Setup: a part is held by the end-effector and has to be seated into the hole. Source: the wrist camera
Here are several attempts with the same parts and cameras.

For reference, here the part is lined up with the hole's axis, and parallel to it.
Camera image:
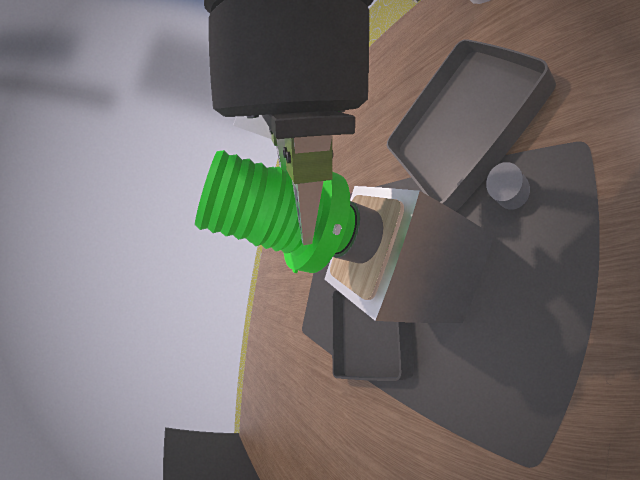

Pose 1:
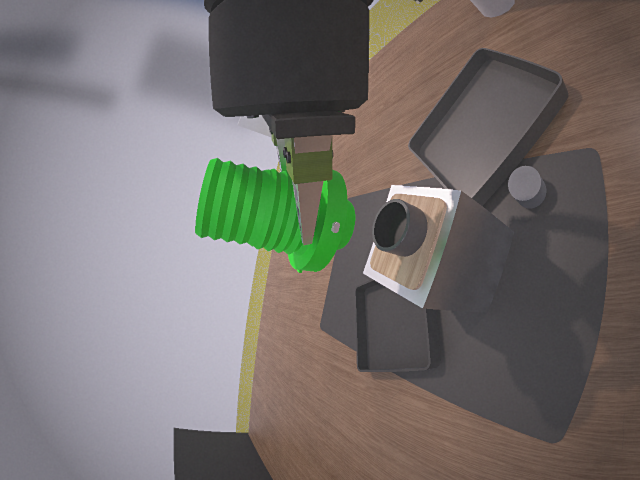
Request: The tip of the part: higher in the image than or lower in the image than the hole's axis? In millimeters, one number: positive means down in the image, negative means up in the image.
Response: 10

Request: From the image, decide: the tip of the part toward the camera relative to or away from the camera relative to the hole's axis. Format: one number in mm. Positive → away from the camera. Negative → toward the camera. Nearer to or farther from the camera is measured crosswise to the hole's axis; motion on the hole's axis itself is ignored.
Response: 4

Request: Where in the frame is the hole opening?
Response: (389, 224)

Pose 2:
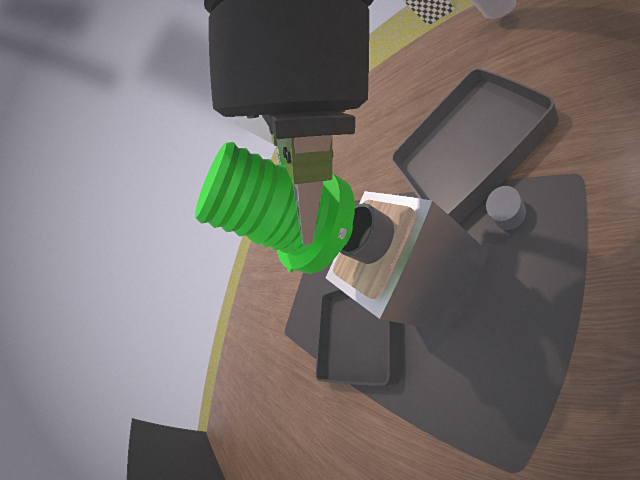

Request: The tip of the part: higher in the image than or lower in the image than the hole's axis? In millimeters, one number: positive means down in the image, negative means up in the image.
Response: 6

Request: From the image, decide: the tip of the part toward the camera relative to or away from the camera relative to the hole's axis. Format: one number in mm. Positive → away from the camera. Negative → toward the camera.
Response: 2

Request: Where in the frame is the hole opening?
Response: (354, 228)
